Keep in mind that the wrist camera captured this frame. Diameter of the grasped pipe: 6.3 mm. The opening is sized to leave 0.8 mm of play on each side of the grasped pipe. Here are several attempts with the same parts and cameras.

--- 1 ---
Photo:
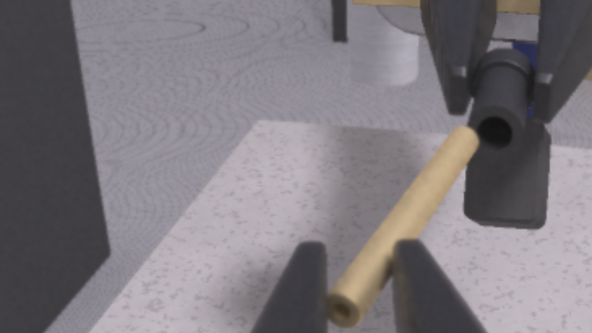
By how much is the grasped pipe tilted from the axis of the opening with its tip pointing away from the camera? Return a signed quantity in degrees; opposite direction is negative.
-2

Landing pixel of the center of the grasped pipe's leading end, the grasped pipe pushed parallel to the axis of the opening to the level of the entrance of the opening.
(468, 120)

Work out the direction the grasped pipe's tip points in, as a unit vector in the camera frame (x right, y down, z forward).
[0.52, -0.52, 0.67]

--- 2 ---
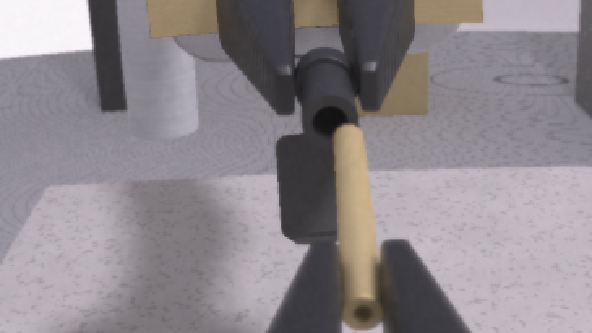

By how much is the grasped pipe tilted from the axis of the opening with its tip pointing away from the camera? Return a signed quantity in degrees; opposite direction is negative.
-3

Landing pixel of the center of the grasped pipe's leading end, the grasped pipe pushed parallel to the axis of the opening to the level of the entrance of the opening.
(346, 126)

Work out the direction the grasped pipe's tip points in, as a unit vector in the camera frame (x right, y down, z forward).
[0.13, -0.54, 0.83]

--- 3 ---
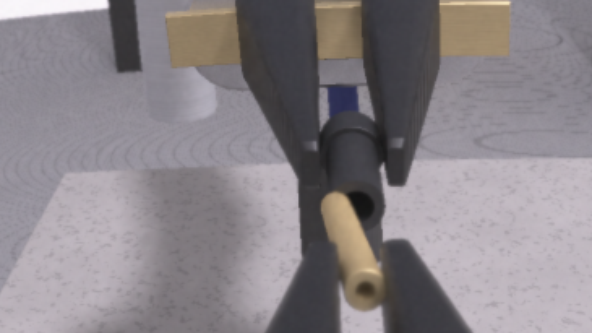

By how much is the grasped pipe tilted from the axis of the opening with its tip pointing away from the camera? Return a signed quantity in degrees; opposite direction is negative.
17

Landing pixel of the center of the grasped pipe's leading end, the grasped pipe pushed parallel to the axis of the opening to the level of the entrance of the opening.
(335, 204)

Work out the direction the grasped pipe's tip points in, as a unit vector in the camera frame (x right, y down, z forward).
[0.09, -0.28, 0.96]

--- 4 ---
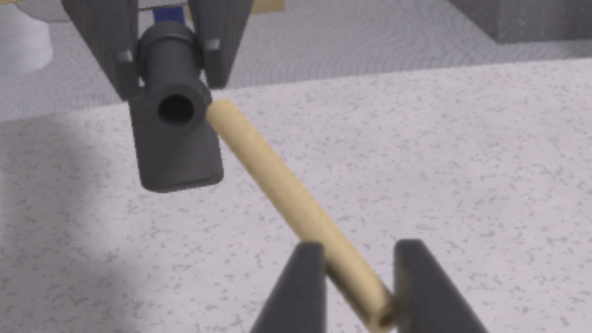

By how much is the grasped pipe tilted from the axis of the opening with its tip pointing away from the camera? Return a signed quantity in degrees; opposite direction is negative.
-8

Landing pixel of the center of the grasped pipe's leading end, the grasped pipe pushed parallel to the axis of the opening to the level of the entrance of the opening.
(215, 91)

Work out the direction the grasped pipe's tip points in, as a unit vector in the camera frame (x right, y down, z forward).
[-0.36, -0.62, 0.70]

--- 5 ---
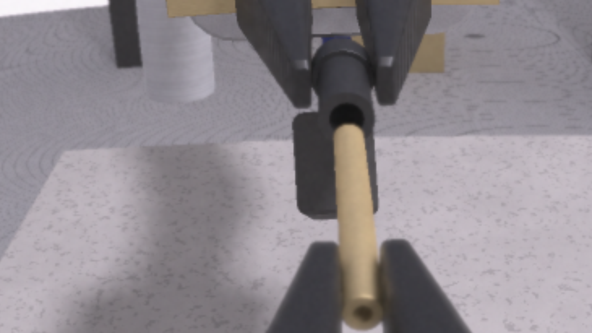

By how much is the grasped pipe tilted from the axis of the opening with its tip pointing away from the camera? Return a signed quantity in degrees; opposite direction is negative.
0

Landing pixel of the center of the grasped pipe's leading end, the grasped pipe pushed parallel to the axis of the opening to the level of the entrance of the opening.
(346, 119)

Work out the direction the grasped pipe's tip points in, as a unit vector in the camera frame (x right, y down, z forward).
[0.13, -0.54, 0.83]
